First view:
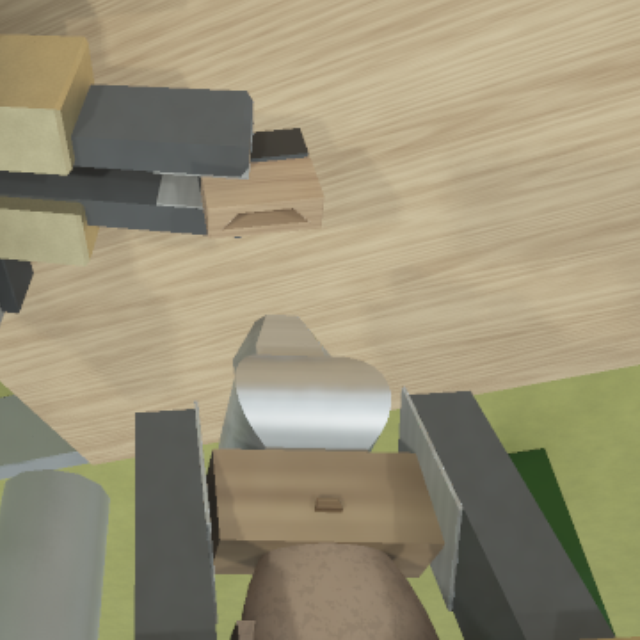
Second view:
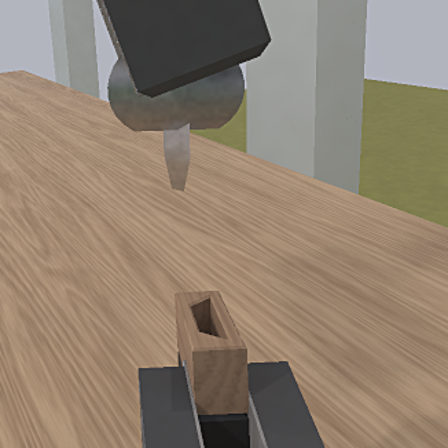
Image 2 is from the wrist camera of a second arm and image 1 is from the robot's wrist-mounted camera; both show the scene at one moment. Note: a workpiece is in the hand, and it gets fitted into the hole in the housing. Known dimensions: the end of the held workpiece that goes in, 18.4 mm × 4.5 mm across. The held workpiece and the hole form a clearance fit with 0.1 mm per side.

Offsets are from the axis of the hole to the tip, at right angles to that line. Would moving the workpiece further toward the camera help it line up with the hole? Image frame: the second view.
No
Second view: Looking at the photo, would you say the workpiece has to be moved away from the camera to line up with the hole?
Yes
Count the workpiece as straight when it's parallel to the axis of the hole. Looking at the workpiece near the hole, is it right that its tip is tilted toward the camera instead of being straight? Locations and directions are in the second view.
No
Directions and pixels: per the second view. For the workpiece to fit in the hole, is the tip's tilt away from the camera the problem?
Yes
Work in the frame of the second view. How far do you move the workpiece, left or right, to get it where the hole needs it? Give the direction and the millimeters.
4 mm right
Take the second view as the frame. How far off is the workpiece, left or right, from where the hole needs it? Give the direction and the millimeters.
4 mm left
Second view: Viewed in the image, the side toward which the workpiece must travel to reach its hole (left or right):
Right
